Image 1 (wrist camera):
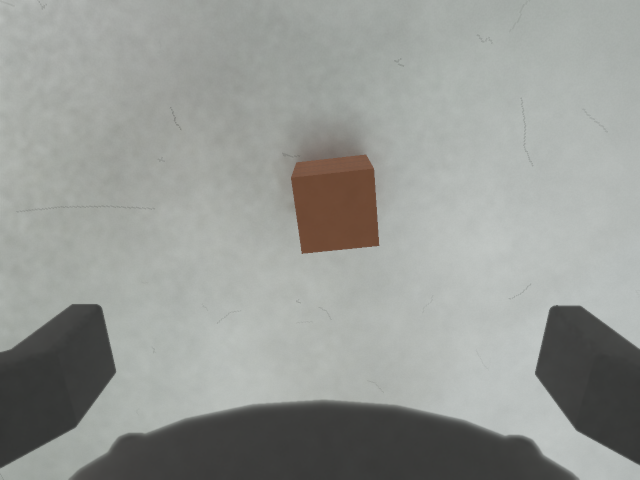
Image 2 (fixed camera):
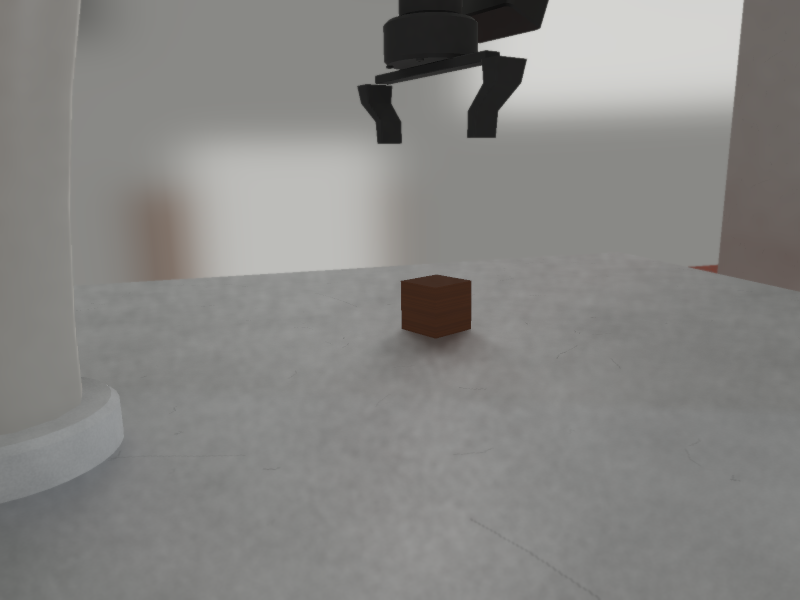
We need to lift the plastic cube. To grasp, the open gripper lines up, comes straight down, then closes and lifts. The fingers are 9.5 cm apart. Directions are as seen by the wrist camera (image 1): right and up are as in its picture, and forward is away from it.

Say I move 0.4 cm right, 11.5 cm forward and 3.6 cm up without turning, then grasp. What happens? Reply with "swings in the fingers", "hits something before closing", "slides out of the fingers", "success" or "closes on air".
success

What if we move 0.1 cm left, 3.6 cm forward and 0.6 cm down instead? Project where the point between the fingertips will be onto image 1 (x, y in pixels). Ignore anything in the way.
[320, 333]

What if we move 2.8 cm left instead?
[195, 341]

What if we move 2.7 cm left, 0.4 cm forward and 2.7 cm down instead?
[205, 455]

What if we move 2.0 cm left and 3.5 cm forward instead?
[258, 313]
